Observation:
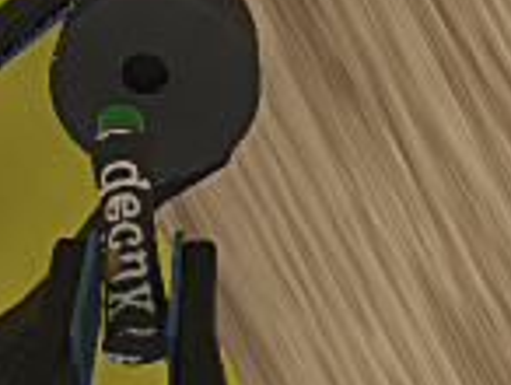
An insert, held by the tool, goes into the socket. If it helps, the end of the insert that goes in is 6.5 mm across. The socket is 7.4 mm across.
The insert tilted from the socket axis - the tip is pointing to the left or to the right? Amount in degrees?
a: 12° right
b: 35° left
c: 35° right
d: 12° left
d
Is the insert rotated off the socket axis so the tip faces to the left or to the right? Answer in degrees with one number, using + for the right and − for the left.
-12
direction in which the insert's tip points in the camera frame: [-0.13, -0.81, 0.57]
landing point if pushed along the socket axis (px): (127, 79)
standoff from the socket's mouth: 13 mm
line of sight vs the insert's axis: 49°
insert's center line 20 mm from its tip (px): (129, 228)
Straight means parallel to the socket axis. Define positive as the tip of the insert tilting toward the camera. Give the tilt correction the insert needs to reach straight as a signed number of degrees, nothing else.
-18
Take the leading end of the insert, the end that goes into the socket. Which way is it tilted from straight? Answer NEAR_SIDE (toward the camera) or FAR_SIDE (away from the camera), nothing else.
NEAR_SIDE
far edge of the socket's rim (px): (140, 95)
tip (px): (119, 118)
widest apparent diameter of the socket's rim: 47 px
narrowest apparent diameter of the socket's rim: 41 px
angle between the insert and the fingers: 21°
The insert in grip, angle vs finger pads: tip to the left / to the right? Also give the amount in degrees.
8° left
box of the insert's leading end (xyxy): [97, 103, 141, 132]
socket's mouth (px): (143, 75)
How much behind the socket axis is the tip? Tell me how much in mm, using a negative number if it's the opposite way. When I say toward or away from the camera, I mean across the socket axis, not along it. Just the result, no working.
1
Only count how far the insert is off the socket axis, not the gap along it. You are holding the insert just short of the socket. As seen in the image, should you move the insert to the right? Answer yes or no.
Yes
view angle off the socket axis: 27°
